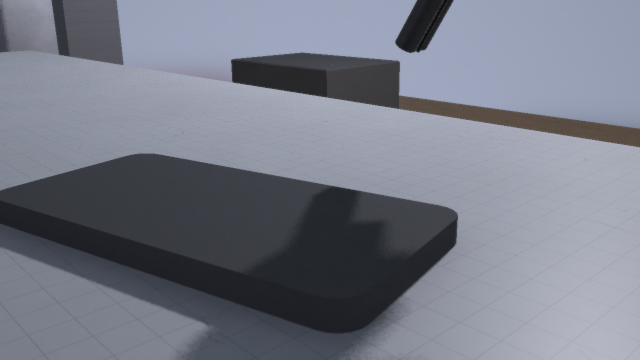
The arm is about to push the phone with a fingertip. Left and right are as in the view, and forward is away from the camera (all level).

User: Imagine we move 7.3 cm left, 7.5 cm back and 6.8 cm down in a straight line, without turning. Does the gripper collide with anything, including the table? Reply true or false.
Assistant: true
